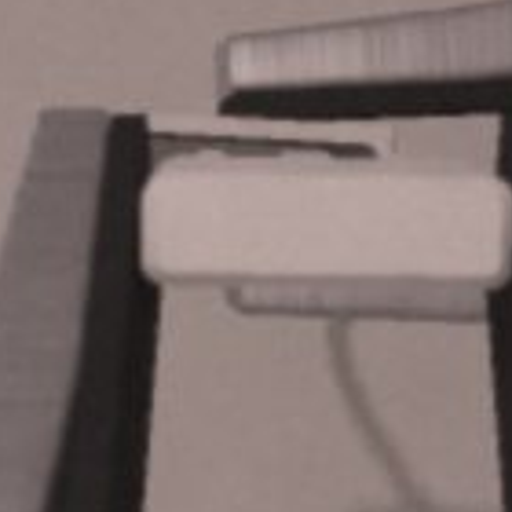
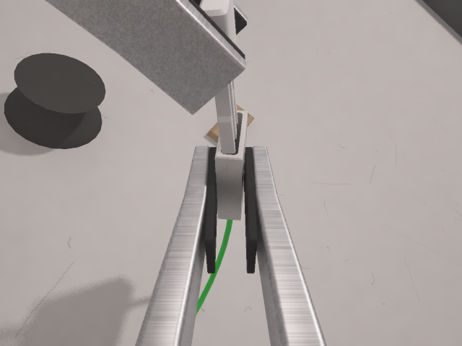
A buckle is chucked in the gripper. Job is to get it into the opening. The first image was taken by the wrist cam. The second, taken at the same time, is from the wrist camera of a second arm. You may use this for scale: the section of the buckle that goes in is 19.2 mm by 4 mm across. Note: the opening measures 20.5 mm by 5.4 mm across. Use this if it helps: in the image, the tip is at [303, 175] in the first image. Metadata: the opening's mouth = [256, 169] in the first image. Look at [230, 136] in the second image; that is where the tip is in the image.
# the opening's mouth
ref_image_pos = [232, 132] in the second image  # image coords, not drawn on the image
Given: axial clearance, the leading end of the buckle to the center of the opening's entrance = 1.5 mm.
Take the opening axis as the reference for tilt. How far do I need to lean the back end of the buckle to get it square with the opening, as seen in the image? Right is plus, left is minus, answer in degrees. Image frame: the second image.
5°

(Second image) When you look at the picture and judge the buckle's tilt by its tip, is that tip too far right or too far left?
The tip is too far right.

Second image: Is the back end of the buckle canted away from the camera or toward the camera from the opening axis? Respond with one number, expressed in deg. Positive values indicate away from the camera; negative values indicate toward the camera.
7

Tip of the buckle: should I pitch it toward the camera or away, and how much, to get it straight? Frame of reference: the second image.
Away, 7°

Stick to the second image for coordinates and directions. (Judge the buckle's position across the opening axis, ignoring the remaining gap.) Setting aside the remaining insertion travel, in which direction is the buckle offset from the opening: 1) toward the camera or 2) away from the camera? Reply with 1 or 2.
1

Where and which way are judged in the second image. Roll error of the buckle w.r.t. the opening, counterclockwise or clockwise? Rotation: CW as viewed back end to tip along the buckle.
Counterclockwise

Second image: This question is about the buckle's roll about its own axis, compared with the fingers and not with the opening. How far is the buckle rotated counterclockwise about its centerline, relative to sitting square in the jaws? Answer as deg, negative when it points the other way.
-1

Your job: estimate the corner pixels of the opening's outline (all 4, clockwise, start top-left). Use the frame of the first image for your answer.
[135, 130], [378, 144], [375, 207], [132, 195]

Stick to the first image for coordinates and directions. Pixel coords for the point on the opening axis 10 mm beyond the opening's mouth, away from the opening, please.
[273, 168]

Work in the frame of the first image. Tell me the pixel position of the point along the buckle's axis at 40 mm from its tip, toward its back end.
[328, 229]

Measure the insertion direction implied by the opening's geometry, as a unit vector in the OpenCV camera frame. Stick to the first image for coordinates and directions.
[-0.17, 0.00, 0.99]

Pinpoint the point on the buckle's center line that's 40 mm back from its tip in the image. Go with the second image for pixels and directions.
[216, 4]

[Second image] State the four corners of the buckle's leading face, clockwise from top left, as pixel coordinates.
[225, 121], [237, 121], [235, 153], [221, 153]

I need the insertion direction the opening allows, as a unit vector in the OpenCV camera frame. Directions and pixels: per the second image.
[0.00, 0.67, 0.74]

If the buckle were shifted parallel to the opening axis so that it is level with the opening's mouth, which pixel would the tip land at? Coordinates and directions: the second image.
[230, 140]

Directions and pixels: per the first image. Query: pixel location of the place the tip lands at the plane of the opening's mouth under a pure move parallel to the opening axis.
[300, 175]

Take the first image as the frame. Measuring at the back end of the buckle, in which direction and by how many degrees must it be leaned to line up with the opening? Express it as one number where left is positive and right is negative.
-7°

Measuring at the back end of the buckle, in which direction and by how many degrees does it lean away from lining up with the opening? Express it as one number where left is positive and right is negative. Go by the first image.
+7°
